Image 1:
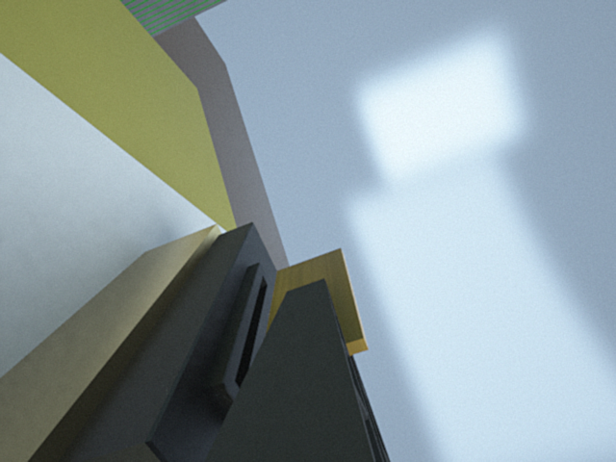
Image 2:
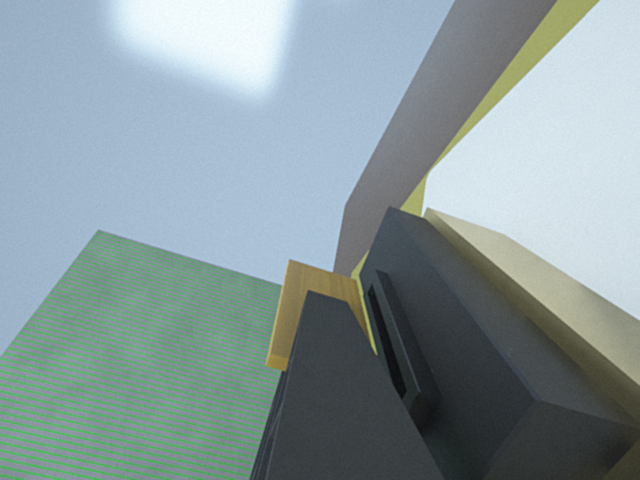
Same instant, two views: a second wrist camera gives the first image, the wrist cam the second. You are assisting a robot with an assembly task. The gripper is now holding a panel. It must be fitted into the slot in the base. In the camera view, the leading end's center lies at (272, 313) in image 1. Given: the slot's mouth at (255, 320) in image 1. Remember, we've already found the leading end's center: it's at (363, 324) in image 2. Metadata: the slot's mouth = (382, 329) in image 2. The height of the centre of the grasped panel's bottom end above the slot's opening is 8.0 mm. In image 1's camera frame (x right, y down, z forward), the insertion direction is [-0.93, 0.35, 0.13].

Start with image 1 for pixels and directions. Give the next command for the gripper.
It's lined up and straight, so guide it straight in.
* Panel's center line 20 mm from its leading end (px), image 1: (315, 298)
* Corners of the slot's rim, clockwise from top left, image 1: (262, 274), (267, 284), (243, 395), (234, 381)
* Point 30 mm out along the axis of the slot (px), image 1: (320, 298)
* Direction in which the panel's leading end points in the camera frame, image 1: [-0.93, 0.35, 0.13]
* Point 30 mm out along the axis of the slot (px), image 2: (313, 309)
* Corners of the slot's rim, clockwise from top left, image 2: (372, 282), (407, 391), (398, 406), (367, 292)
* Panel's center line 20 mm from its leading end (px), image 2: (317, 310)
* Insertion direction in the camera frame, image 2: [0.94, 0.31, 0.12]
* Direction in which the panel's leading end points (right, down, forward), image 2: [0.94, 0.31, 0.12]
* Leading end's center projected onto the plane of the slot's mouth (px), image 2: (381, 329)
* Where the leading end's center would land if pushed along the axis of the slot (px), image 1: (255, 319)
